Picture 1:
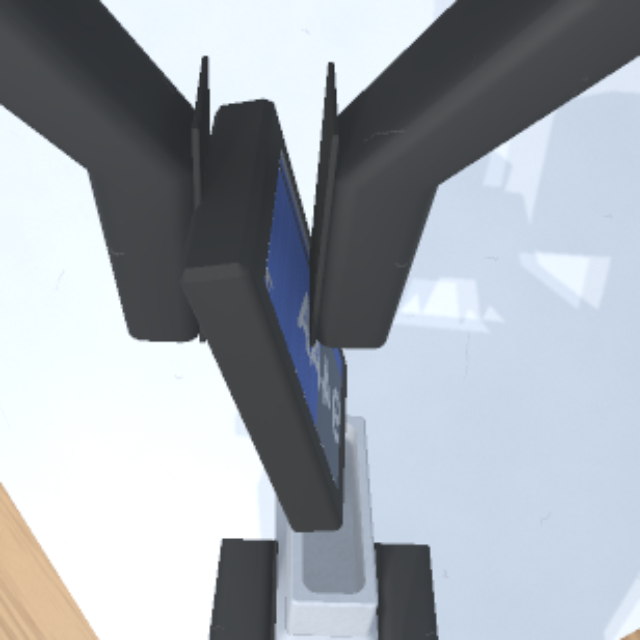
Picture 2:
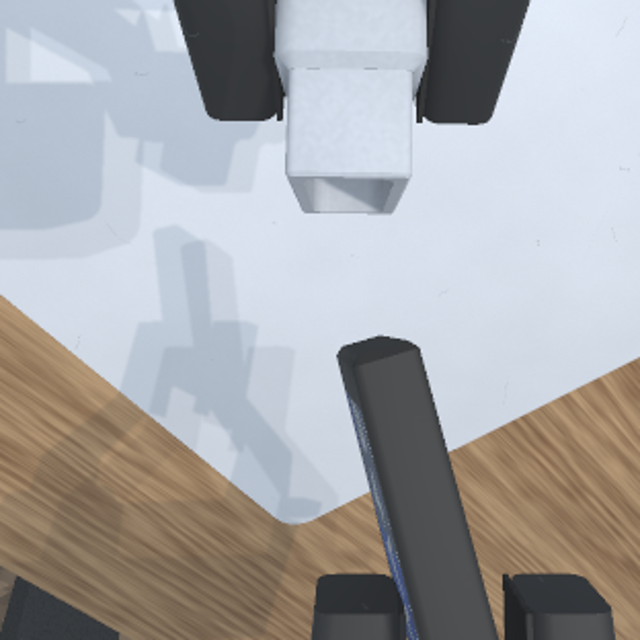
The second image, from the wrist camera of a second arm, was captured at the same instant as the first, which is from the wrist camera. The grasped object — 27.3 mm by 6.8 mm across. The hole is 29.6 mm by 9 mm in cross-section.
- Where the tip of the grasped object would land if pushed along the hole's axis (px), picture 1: x=313, y=503
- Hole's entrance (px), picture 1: x=331, y=501
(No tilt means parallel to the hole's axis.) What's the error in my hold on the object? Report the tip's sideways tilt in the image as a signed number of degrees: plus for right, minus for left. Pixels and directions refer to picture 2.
-16°
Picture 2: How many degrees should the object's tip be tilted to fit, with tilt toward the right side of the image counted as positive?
16°
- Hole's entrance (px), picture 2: x=348, y=198
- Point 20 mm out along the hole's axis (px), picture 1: x=344, y=425
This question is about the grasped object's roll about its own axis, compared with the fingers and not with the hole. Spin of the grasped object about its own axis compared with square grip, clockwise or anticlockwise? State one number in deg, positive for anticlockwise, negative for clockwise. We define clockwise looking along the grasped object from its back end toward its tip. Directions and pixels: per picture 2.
-4
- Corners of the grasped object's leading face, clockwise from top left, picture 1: x=309, y=374, x=342, y=371, x=337, y=527, x=299, y=529
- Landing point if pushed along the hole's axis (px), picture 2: x=371, y=197
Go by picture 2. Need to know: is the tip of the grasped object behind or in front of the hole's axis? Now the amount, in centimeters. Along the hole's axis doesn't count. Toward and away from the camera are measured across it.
0.1 cm in front
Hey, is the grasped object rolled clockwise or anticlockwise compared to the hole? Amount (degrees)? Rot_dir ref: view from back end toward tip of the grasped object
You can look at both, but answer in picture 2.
4 degrees clockwise
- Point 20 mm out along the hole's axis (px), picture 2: x=345, y=382
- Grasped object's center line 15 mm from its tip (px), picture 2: x=407, y=487
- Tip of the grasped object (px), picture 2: x=370, y=343
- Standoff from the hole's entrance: 1.6 cm
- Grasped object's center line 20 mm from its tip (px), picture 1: x=290, y=353
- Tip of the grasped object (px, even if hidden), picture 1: x=322, y=444
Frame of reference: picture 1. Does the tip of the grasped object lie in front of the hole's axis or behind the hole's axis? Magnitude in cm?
0.1 cm in front
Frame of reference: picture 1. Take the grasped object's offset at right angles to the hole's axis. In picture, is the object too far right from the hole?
No
